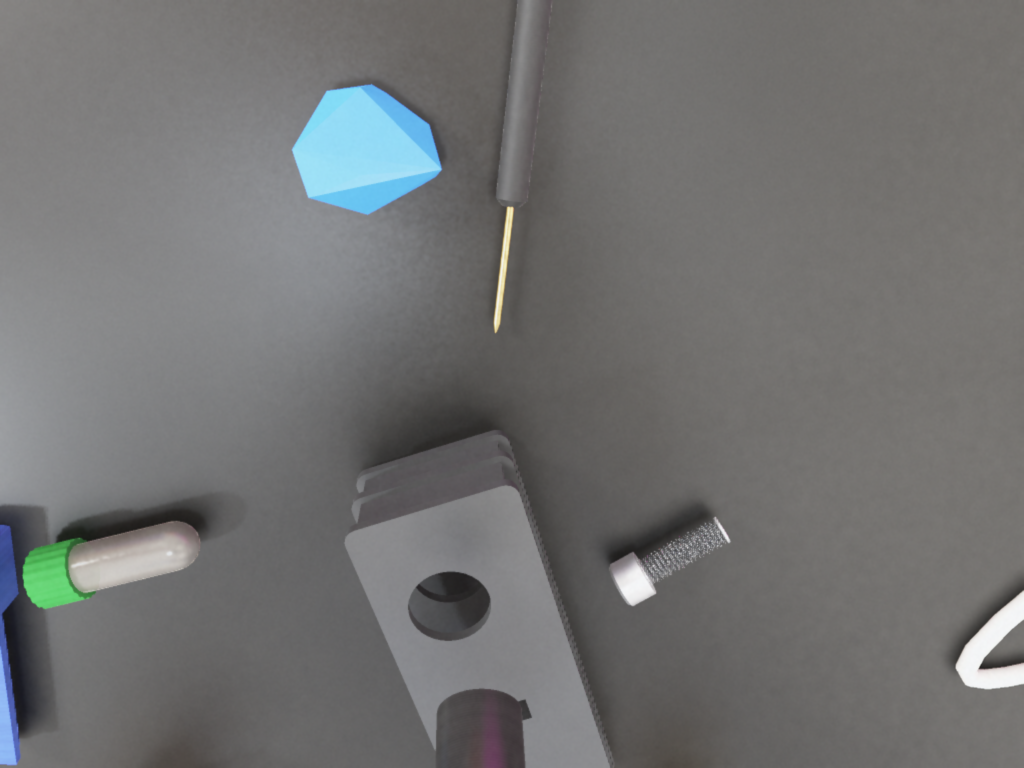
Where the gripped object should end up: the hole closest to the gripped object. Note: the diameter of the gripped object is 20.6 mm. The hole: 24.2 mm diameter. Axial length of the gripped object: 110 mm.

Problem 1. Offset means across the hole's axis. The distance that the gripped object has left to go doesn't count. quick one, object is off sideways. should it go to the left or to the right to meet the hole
to the left

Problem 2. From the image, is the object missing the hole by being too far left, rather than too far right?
No

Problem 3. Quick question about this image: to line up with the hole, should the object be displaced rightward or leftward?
It should be displaced leftward.

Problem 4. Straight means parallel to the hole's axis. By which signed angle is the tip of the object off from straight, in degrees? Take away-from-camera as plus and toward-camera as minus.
-16.0°

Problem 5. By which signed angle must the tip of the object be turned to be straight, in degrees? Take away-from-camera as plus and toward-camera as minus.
+16.0°
